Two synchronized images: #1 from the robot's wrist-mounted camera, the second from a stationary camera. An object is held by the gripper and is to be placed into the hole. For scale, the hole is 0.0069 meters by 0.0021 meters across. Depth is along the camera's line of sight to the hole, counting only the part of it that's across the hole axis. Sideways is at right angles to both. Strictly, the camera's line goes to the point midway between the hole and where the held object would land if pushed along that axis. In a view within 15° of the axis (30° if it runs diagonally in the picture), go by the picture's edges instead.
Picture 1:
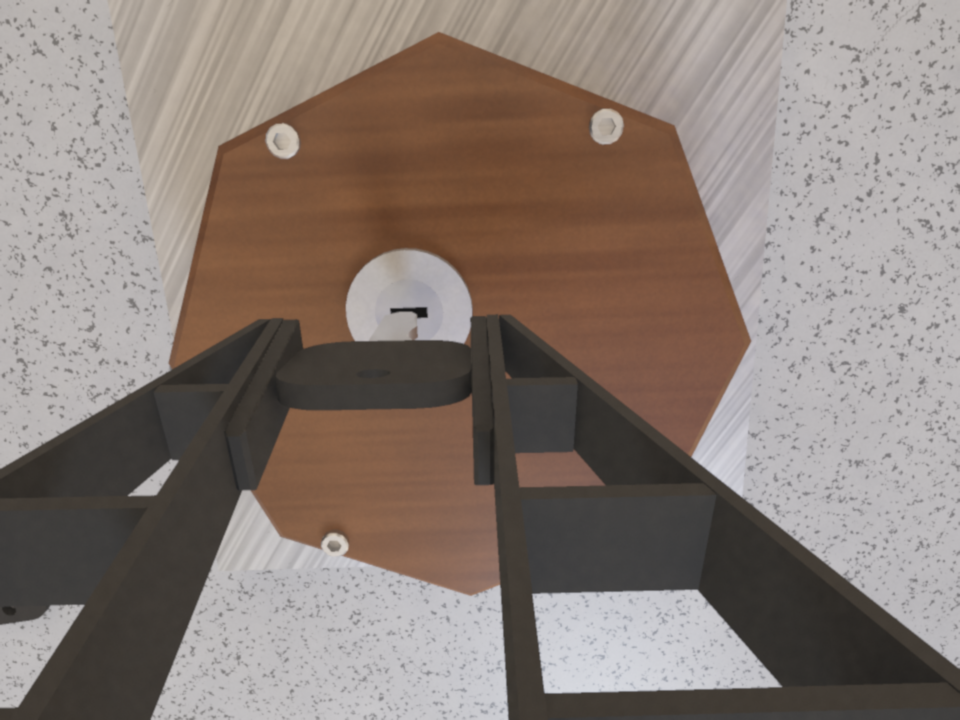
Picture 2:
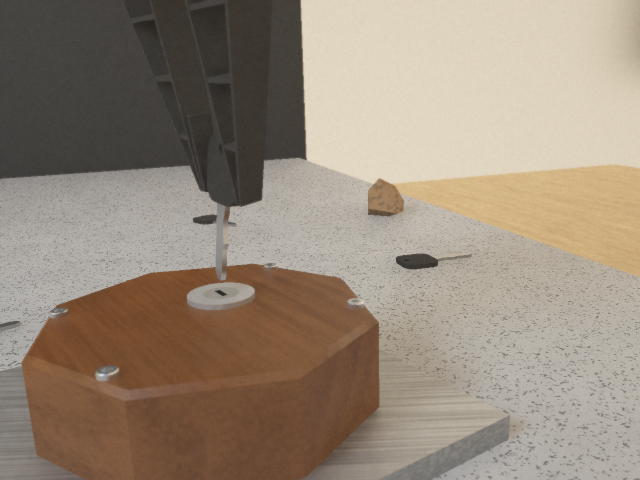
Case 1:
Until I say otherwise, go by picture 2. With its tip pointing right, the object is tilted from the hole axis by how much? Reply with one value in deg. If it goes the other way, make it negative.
-6

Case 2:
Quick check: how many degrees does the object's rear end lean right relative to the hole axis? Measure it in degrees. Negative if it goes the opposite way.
6

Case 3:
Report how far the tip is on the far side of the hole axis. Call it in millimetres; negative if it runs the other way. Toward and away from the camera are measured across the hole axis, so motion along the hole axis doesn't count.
0.2
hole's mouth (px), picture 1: (409, 313)
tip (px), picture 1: (405, 317)
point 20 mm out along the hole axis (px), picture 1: (395, 346)
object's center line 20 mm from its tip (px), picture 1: (394, 340)
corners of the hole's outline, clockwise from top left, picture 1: (390, 308), (427, 306), (428, 317), (390, 319)
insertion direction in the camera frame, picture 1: [0.01, -0.33, 0.95]
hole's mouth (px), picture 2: (221, 293)
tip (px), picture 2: (221, 279)
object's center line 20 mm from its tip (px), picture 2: (223, 222)
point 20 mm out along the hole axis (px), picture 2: (216, 237)
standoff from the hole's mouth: 4.9 mm
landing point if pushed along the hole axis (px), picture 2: (222, 292)
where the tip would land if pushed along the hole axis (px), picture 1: (408, 310)
